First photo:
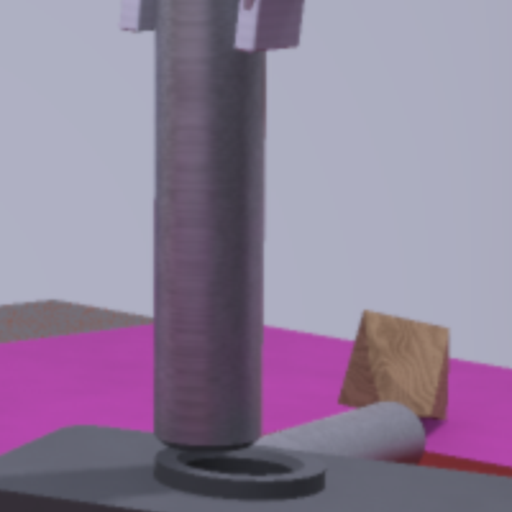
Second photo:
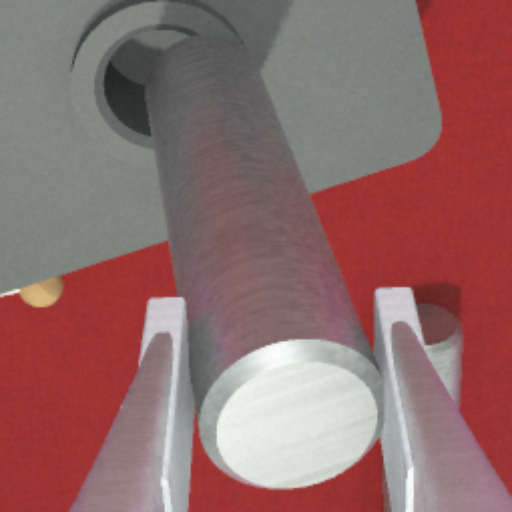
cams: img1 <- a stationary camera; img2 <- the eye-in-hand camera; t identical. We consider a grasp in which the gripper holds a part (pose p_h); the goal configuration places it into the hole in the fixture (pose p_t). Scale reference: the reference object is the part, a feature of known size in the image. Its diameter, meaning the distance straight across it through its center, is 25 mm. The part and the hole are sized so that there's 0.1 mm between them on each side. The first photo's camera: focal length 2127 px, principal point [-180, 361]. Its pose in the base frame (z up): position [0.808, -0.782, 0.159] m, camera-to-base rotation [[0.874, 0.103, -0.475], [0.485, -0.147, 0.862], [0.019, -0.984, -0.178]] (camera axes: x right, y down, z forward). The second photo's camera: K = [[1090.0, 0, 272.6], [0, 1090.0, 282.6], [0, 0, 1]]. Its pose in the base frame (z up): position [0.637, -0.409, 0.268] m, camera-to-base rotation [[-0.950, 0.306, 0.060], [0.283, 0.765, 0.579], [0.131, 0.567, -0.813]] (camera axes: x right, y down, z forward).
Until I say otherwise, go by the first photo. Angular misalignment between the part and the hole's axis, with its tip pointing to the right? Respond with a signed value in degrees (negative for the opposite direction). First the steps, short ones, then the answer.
Tip at [207, 442]
50 mm back along its center line: [209, 230]
If it were straight, that would be at [218, 230]
The difference has a component of 9.6 px to the left
At about 4.41 px/mm, that's 9.6 / 4.41 = 2.2 mm
Its tail end leans asin(2.2 / 50) = 3° that way, so its tip points to the right
Final answer: +3

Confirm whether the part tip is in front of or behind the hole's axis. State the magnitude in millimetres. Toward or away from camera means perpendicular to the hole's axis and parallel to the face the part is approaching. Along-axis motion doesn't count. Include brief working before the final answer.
The first photo: tip at [207, 442], hole at [239, 461]
The second photo: tip at [203, 88], hole at [163, 89]
Let g be the gap along the axis, d the offset away from the first photo's camera, and s the offset to the right in the first photo
s ≈ -7.7 mm
In the first photo it looks 3.9 mm out along the axis: 0.98 g + 0.22 d = 3.9
In the second photo it looks 0.6 mm out along the axis: 0.42 g + 0.77 d + 0.48 s = 0.6
Solving: g = 3.1 mm, d = 3.9 mm
Final answer: Behind, 3.9 mm

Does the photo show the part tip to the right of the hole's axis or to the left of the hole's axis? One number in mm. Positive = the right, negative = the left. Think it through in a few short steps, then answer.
Tip at [207, 442], hole at [239, 461]
Gap along the axis ≈ 3.1 mm
Pushed straight in, it lands at [206, 455]
Its miss has a component of 33.5 px to the left
Scale that way ≈ 4.35 px/mm
Offset = 33.5 / 4.35 = 7.7 mm
Final answer: -7.7
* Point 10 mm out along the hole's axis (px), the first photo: [242, 418]
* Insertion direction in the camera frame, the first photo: [-0.02, 0.98, 0.18]
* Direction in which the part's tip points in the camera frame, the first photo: [0.03, 0.98, 0.18]
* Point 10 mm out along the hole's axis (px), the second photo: [165, 109]
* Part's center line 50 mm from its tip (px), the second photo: [234, 199]
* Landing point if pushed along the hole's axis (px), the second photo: [202, 82]

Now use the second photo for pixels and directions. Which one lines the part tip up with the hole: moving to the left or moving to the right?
Left

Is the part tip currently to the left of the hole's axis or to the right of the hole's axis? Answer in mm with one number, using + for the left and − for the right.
-8.6
